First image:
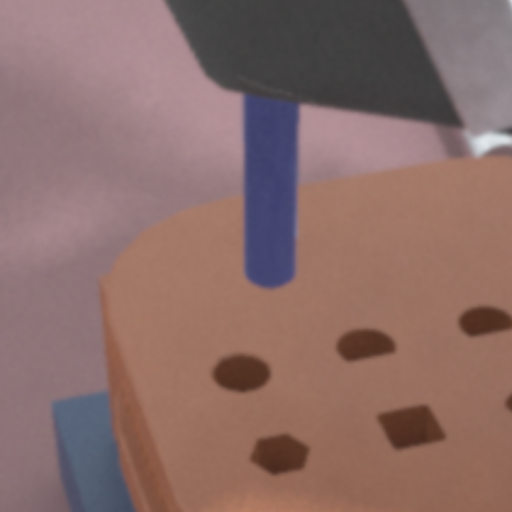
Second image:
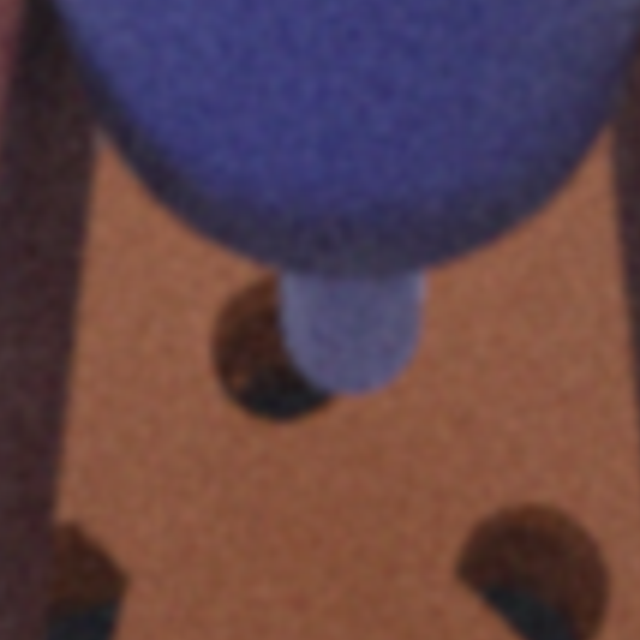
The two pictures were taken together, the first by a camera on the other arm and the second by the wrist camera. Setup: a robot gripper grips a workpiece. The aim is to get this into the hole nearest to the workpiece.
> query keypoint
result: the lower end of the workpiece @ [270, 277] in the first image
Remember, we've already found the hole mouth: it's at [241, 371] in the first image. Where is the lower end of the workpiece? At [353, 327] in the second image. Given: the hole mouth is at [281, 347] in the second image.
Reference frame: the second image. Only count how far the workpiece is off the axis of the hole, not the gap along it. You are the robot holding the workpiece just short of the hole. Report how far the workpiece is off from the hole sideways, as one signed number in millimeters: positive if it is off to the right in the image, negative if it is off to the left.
+3.0 mm
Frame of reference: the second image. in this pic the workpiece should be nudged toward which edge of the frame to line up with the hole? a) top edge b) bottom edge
a
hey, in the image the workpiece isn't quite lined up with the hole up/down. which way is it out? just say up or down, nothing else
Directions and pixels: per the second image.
down
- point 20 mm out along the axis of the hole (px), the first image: [240, 209]
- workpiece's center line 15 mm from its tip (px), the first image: [270, 146]
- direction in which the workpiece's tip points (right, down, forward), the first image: [0.02, 0.71, 0.70]
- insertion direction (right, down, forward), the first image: [0.02, 0.71, 0.70]
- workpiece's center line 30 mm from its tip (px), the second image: [353, 97]
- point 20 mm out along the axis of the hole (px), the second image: [270, 223]
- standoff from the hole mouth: 10.8 mm
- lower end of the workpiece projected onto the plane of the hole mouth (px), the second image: [353, 386]
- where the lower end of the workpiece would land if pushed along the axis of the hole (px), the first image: [269, 360]
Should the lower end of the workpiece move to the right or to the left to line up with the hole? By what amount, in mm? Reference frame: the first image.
left, 2.9 mm
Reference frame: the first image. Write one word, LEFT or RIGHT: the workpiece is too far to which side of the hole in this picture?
RIGHT
